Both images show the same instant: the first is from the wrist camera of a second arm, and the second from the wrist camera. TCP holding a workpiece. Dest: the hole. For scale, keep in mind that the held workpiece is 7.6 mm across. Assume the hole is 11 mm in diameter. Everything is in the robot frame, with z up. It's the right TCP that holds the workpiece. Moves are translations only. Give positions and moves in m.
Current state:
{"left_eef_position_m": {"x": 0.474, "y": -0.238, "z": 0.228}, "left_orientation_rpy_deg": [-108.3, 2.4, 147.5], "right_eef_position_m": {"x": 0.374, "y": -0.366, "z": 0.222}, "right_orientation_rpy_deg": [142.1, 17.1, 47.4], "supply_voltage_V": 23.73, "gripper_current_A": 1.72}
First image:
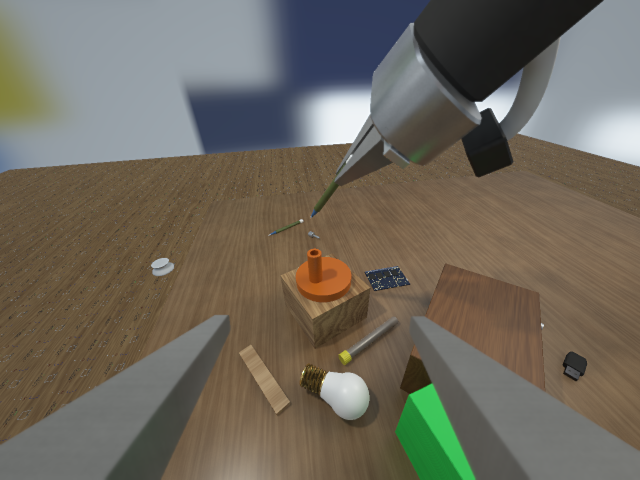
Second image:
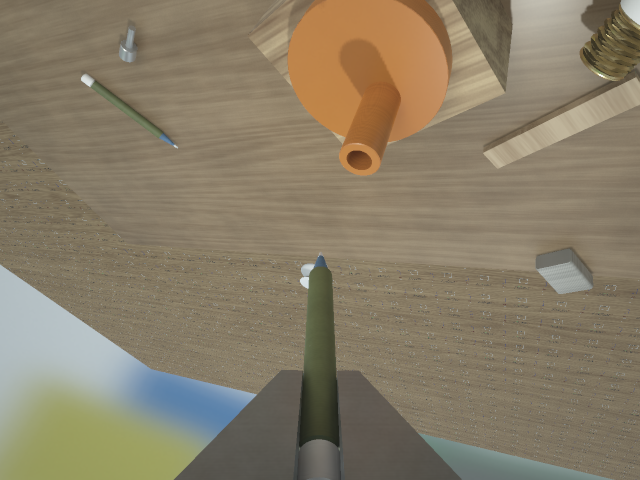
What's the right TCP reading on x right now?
0.374
